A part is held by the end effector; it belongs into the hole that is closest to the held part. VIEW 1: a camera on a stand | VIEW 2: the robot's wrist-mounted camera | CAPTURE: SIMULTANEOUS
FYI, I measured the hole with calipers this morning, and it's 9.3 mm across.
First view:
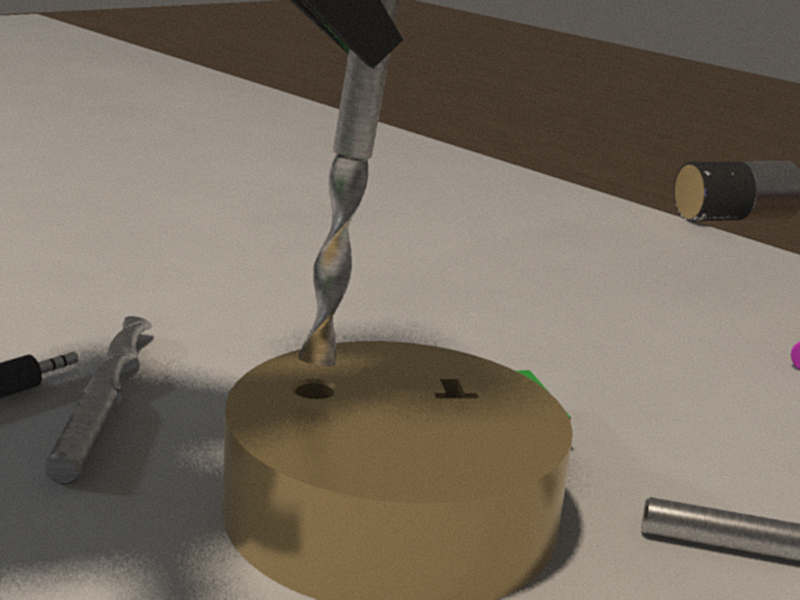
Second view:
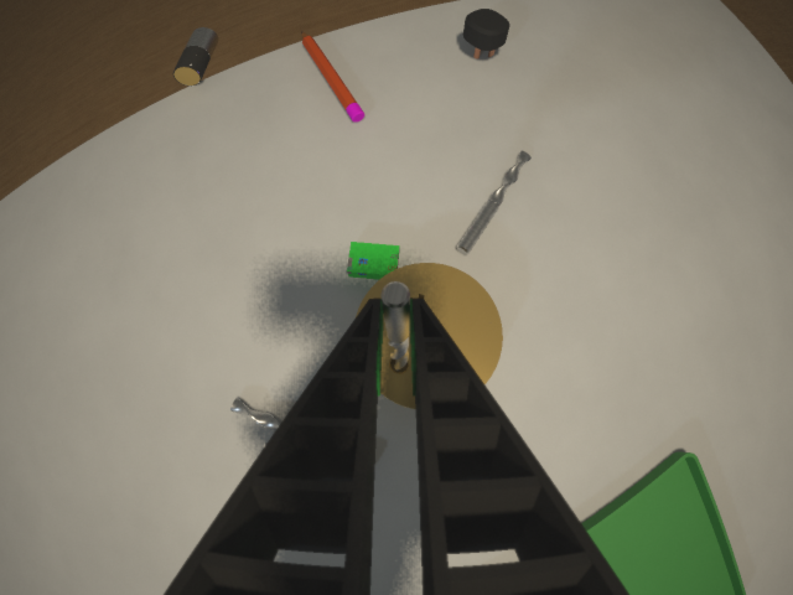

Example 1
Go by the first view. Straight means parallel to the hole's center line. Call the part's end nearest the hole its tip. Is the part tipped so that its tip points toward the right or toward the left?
Its tip points toward the left.

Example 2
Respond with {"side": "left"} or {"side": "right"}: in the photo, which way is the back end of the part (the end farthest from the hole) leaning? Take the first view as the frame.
{"side": "right"}

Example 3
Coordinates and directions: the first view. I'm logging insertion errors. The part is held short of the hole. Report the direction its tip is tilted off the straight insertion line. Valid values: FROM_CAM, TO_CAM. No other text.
TO_CAM

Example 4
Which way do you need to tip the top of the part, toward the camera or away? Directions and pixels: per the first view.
toward

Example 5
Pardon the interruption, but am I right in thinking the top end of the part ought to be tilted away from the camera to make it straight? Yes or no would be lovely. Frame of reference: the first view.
No
